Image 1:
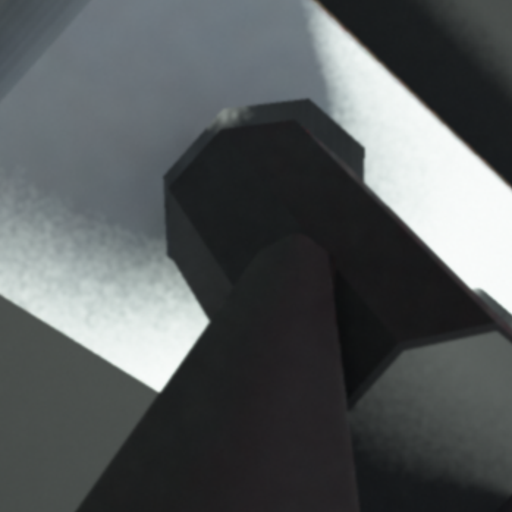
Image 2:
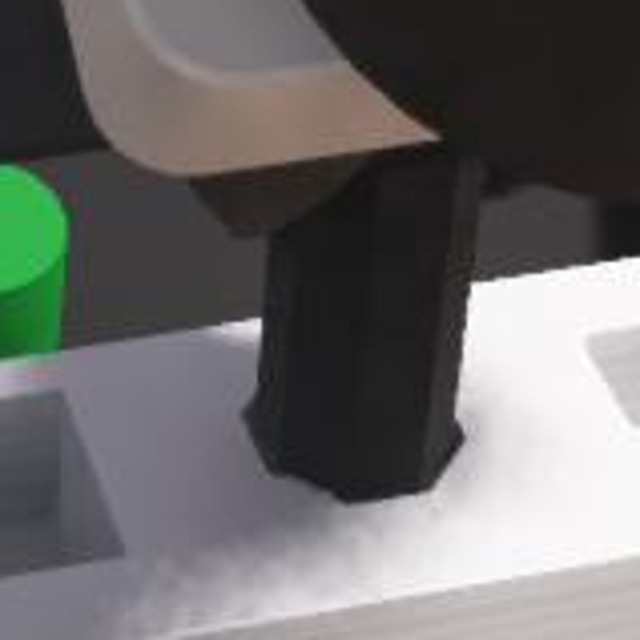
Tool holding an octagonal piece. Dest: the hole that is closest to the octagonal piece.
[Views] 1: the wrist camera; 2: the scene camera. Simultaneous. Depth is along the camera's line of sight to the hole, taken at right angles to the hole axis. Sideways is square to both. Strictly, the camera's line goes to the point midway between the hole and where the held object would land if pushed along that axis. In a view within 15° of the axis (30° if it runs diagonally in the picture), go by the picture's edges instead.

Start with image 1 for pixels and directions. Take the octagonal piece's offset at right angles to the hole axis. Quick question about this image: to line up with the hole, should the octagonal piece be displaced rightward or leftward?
It should be displaced rightward.
